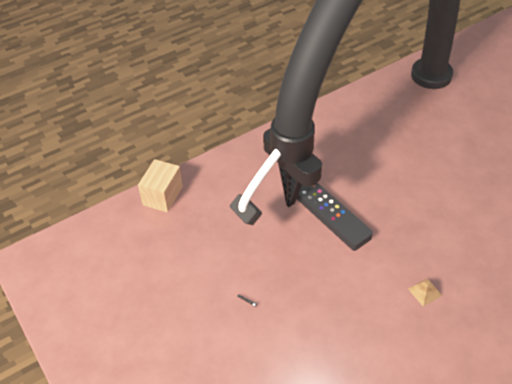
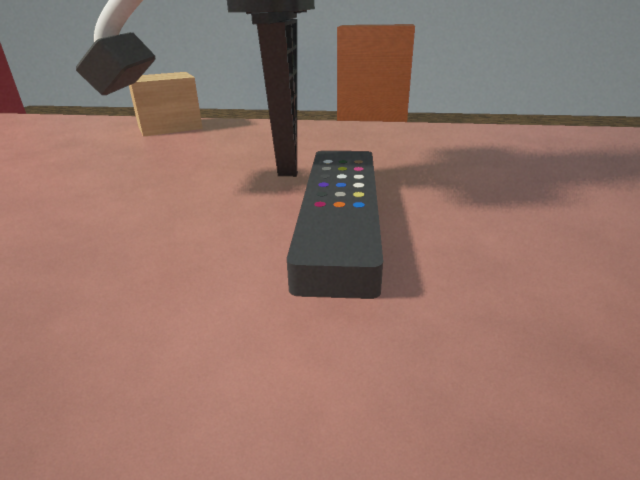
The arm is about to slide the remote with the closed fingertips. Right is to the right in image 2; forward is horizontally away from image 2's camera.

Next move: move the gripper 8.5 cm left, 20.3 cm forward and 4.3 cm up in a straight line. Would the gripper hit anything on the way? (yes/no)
no
